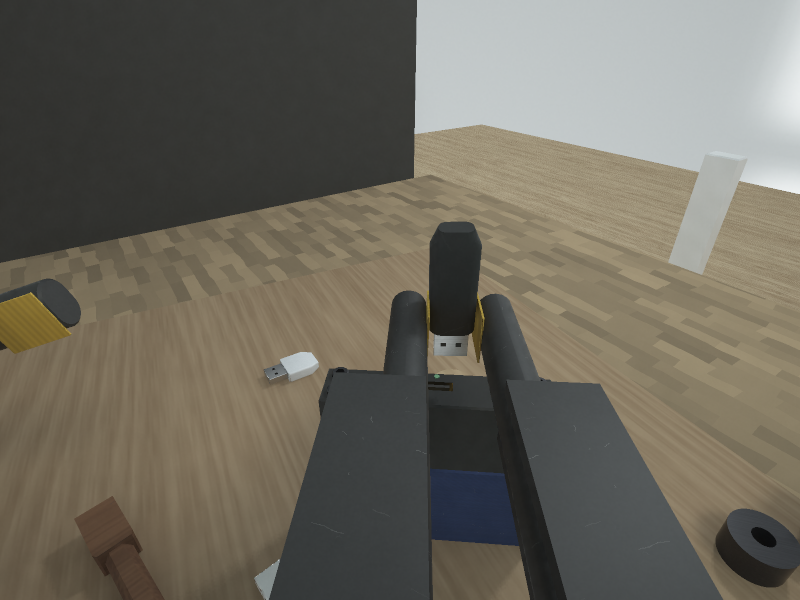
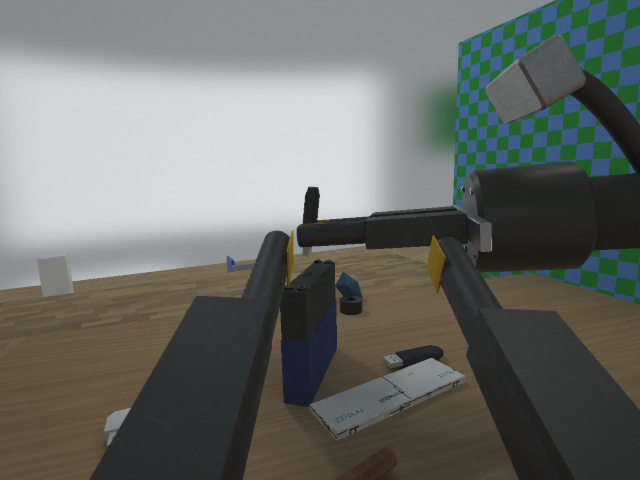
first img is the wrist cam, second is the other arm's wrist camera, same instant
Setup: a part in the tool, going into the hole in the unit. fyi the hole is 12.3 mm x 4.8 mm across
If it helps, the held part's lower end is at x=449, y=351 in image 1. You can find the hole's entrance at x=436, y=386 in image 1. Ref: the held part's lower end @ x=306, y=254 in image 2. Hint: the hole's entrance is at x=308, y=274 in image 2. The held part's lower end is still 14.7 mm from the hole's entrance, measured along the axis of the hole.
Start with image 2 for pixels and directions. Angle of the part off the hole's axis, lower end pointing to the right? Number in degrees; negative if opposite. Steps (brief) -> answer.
Lower end at x=306, y=254
50 mm back along its center line: x=313, y=188
If it were straight, that would be at x=304, y=188
The difference has a component of 8.3 px to the right
At about 1.36 px/mm, that's 8.3 / 1.36 = 6.1 mm
Its upper end leans asin(6.1 / 50) = 7° that way, so its lower end points to the left
Answer: -7
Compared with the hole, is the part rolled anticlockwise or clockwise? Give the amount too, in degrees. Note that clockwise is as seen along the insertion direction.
2° anticlockwise
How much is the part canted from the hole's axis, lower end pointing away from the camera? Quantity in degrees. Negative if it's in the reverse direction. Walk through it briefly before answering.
If it were straight, the part would be seen about 78° from end-on
It's seen about 74° from end-on
Its upper end leans 78 - 74 = 4° nearer to the camera, so its lower end points further from the camera
Answer: 4
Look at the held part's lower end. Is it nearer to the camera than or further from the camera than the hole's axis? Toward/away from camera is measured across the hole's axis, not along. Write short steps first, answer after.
Image 2: lower end at x=306, y=254, hole at x=308, y=274
Image 1: lower end at x=449, y=351, hole at x=436, y=386
Let g be the gap along the axis, d the offset away from image 2's camera, and s the offset to the right in image 2
s ≈ -0.9 mm
In image 2 it looks 15.4 mm out along the axis: 0.96 g + 0.26 d = 15.4
In image 1 it looks 4.0 mm across the axis (right is positive): 0.95 d + 0.32 s = 4.0
Solving: g = 14.8 mm, d = 4.5 mm
Answer: further
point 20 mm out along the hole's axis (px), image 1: x=439, y=343
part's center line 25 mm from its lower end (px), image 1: x=452, y=297
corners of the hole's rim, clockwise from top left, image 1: x=420, y=380, x=452, y=382, x=453, y=391, x=420, y=389
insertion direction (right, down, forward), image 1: [0.00, 0.85, 0.52]
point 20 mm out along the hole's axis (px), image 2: x=307, y=248
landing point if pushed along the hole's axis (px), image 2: x=307, y=272
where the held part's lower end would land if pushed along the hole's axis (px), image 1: x=447, y=382
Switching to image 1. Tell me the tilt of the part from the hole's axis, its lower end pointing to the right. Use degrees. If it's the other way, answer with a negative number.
1
